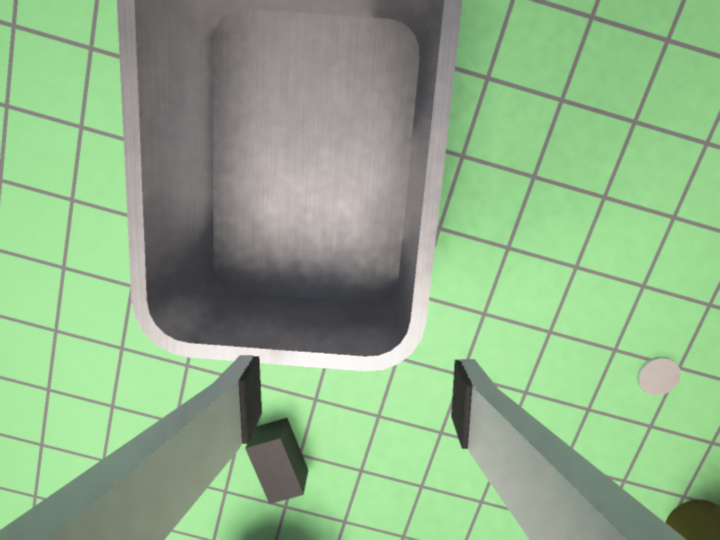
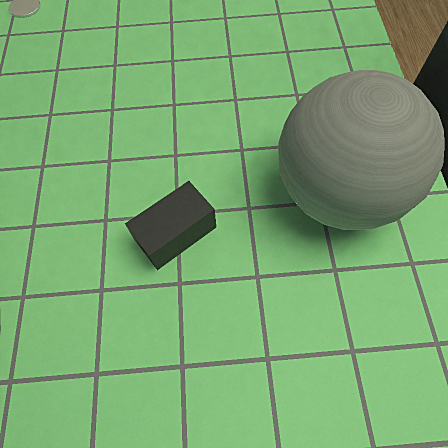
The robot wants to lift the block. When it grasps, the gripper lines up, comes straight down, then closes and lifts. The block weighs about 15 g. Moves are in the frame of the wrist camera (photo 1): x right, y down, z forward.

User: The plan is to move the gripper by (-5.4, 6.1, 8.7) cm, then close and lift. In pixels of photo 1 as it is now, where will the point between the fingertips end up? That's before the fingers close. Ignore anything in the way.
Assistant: (259, 454)

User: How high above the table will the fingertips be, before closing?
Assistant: 2.6 cm

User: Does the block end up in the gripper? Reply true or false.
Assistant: false
